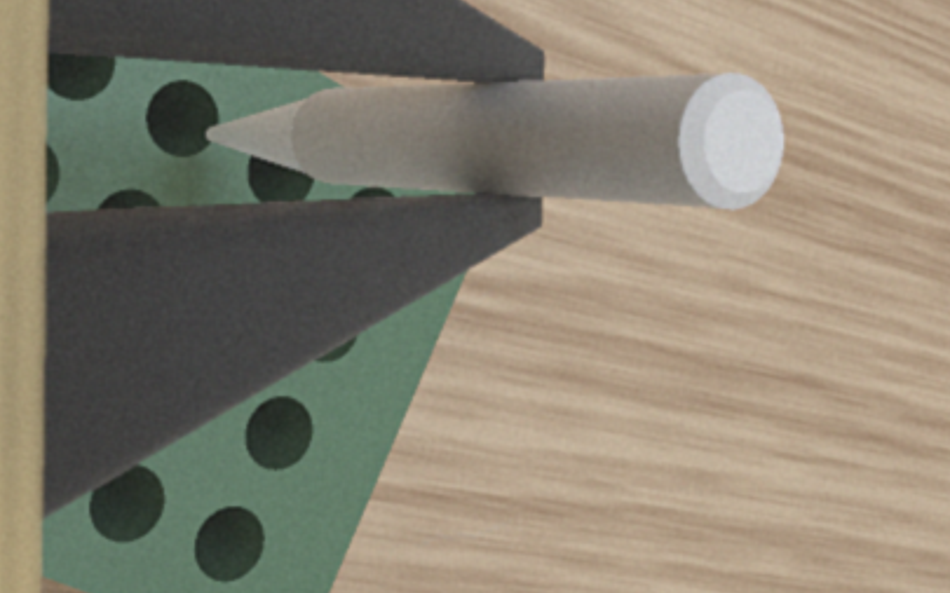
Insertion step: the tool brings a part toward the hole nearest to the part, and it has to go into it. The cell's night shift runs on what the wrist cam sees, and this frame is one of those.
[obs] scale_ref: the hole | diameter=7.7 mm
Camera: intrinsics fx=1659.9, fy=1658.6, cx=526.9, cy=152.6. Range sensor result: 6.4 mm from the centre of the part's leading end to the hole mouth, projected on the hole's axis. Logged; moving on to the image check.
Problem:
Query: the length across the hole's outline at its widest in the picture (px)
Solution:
77

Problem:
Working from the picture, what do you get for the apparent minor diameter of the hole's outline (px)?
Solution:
73

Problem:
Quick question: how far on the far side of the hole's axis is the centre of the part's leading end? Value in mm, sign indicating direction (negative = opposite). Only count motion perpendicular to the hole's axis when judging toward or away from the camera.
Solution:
+0.5

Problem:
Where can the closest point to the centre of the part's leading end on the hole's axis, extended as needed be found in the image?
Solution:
(208, 118)

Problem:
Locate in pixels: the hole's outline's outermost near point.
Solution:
(145, 118)

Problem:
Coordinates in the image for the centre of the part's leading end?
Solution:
(213, 134)

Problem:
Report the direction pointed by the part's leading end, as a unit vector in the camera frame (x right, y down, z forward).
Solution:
[-0.56, -0.01, 0.83]

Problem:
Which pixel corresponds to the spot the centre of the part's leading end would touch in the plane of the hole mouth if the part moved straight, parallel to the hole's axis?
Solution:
(187, 134)

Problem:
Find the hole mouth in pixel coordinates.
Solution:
(182, 118)

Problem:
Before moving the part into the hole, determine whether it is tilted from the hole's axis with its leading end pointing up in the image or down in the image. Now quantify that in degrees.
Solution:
0 degrees

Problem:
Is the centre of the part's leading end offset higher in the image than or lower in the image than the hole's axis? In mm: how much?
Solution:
1.5 mm lower
